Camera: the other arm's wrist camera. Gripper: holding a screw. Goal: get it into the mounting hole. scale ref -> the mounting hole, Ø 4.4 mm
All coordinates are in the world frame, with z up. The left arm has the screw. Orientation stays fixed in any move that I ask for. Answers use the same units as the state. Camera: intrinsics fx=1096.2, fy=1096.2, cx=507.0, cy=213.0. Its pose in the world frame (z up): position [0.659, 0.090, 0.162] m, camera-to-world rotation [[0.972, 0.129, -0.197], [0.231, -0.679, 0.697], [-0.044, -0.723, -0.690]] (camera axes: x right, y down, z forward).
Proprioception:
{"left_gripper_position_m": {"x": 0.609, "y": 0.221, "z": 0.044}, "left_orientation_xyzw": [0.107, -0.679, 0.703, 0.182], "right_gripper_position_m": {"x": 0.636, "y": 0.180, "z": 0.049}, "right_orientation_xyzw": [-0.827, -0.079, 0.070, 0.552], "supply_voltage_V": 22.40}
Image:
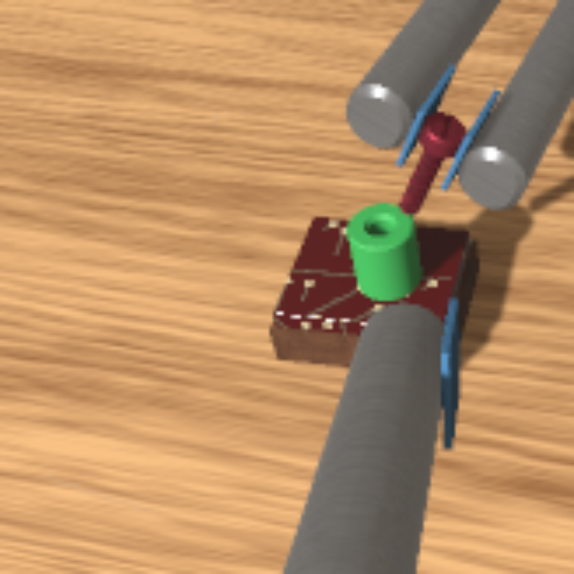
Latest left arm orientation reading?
[0.107, -0.679, 0.703, 0.182]
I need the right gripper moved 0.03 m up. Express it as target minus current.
{"x": 0.000, "y": 0.000, "z": 0.030}
